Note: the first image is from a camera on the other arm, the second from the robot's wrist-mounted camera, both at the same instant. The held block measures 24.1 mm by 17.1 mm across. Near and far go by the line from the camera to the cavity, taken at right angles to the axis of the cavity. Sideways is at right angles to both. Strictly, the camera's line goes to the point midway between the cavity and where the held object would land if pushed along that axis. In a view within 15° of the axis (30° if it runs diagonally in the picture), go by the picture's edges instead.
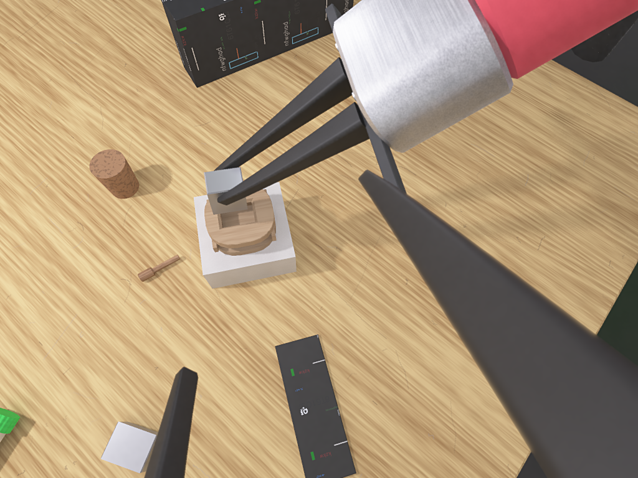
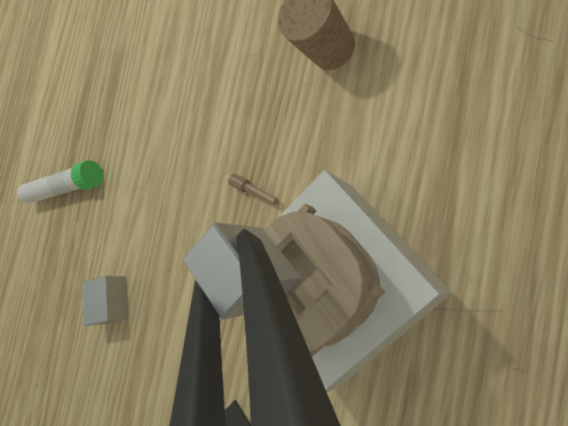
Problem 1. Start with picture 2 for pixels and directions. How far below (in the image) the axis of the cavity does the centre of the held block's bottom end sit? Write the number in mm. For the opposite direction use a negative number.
-2.4
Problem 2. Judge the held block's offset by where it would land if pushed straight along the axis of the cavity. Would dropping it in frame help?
Yes
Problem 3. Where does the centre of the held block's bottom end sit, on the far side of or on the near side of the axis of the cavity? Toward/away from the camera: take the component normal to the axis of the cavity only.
far side
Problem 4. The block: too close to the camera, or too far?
Too far
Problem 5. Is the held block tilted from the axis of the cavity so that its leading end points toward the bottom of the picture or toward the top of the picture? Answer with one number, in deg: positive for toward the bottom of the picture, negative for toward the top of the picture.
-3
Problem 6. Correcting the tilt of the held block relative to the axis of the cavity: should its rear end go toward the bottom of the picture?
no
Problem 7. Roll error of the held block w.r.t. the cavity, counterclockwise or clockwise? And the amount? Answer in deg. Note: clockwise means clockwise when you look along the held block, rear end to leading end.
0 degrees
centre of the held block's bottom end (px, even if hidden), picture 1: (229, 202)
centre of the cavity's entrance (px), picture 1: (236, 213)
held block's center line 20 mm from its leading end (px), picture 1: (225, 187)
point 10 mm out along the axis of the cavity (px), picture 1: (234, 207)
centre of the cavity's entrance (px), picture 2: (293, 275)
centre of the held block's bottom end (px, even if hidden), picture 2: (267, 268)
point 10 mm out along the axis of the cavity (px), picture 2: (280, 275)
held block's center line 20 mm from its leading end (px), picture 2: (235, 269)
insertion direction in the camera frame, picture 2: [0.50, 0.15, 0.85]
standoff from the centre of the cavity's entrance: 17.7 mm
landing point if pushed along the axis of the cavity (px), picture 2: (290, 269)
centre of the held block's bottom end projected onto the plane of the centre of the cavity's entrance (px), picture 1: (233, 213)
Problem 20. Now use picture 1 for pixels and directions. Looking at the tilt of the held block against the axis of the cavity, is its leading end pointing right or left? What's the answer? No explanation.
left
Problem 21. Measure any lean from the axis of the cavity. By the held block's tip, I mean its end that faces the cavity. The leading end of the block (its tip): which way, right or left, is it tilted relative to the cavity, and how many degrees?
Left, 3°
